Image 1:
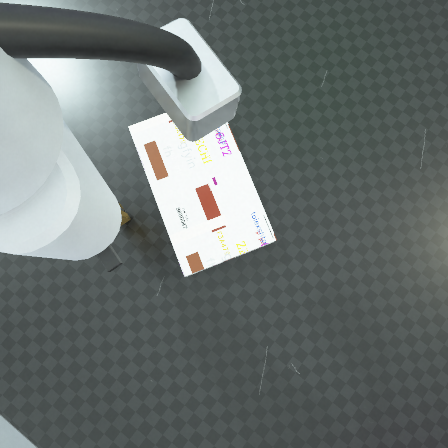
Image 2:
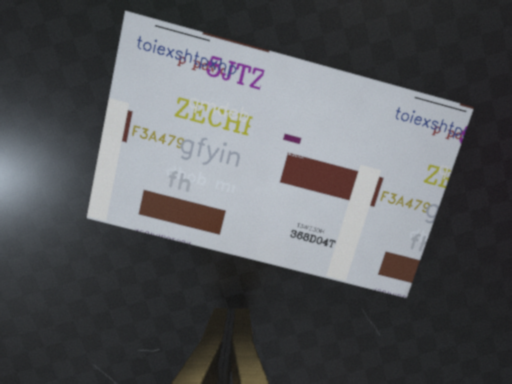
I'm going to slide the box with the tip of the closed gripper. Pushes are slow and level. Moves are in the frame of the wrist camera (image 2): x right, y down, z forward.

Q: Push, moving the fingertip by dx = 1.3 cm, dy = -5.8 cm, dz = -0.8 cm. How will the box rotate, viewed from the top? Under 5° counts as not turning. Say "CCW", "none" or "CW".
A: none
